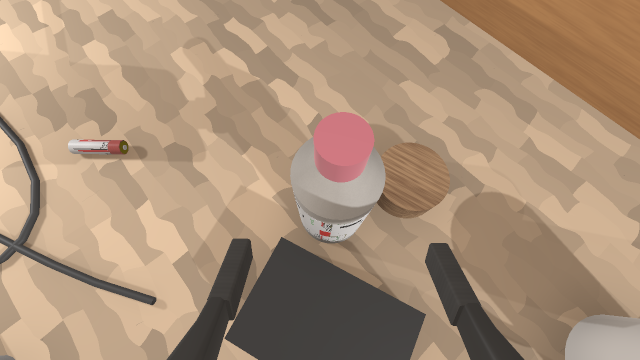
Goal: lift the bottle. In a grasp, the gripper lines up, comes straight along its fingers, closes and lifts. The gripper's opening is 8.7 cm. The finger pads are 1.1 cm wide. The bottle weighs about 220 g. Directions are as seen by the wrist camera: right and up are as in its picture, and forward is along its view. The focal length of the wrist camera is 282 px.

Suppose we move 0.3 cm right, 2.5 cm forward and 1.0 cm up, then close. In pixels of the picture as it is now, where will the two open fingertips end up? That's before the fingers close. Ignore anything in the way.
(266, 221) and (415, 224)

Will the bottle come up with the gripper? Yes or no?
No

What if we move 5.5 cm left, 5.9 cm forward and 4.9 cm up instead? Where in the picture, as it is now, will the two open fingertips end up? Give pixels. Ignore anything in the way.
(194, 158) and (317, 161)

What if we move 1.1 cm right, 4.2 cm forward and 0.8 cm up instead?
(284, 220) and (419, 223)
